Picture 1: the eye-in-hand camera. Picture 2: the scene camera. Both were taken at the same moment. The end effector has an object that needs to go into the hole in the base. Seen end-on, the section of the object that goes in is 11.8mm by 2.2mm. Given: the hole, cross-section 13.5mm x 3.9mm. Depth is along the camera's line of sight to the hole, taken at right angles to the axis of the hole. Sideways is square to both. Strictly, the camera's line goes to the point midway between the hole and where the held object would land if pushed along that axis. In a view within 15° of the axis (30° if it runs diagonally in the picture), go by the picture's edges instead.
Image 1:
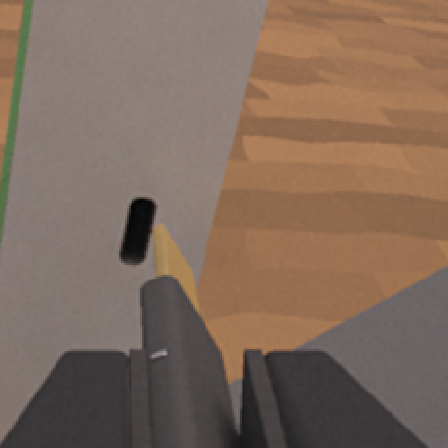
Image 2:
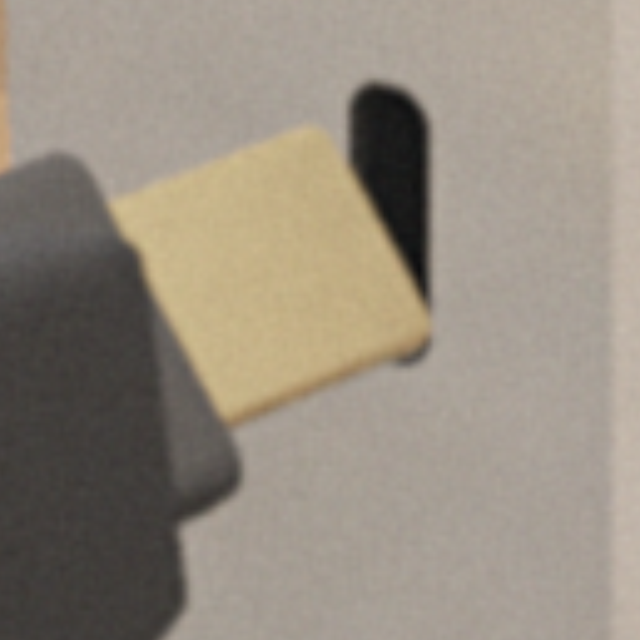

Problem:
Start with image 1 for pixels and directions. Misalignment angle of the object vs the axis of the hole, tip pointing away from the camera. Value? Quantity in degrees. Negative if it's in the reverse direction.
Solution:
2.1

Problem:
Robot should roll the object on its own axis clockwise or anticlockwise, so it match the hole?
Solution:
clockwise

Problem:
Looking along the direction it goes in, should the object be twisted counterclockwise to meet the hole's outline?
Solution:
No.

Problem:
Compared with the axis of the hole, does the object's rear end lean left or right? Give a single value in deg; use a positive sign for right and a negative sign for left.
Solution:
-1.9

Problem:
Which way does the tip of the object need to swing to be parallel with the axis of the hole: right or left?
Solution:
left

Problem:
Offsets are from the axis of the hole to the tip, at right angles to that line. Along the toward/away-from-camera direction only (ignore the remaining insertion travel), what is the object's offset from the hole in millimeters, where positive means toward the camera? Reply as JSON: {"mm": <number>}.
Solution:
{"mm": 1}
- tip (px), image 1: [172, 251]
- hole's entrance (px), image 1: [137, 231]
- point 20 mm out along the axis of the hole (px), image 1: [146, 308]
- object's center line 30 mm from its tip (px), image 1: [190, 390]
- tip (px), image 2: [365, 236]
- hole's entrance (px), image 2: [389, 224]
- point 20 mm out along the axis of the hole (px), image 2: [142, 344]
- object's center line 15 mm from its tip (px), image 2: [164, 318]
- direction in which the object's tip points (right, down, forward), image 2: [0.65, -0.18, 0.74]
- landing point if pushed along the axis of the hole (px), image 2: [470, 185]
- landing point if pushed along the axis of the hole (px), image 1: [167, 220]

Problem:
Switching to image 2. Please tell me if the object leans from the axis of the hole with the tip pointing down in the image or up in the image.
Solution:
down

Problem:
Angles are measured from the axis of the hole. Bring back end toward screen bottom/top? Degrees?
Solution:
Toward screen bottom, 2.5°
